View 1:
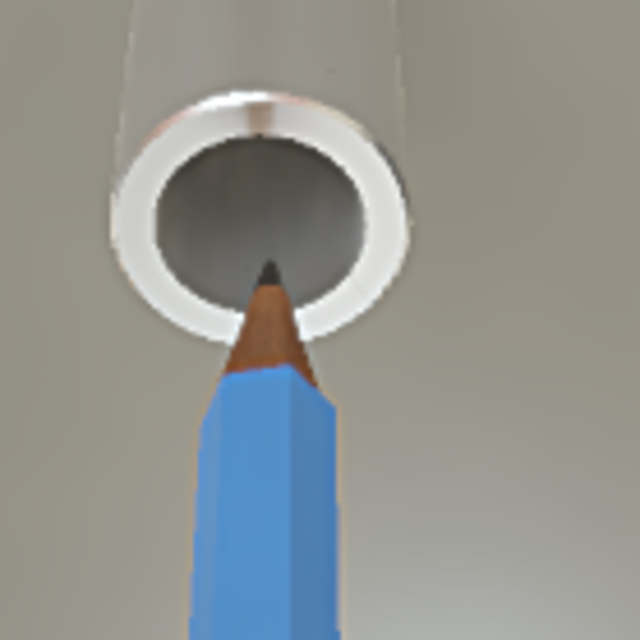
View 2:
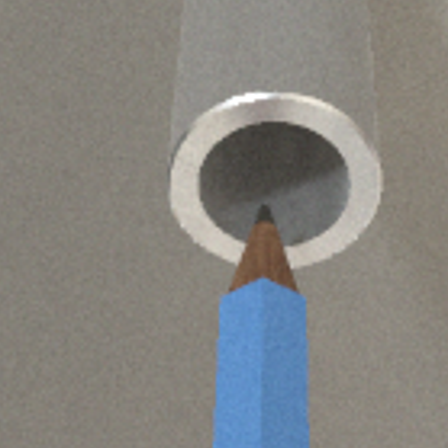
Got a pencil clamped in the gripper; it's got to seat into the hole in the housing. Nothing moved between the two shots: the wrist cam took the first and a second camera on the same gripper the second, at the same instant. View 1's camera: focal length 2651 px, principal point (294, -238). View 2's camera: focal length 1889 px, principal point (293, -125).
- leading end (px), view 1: (270, 265)
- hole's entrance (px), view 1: (260, 226)
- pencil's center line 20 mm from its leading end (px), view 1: (266, 460)
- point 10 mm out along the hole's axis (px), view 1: (258, 314)
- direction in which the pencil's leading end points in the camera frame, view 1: [0.00, -0.41, 0.91]
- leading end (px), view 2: (264, 207)
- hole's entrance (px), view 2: (274, 185)
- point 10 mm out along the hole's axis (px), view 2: (273, 249)
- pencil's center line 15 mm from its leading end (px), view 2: (263, 309)
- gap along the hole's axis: 3.8 mm
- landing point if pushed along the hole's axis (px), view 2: (265, 183)
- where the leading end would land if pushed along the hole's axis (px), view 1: (271, 232)
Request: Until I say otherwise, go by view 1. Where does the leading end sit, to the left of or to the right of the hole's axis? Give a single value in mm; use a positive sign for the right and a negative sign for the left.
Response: 0.7
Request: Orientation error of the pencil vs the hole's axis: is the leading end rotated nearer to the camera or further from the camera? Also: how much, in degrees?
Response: 0°
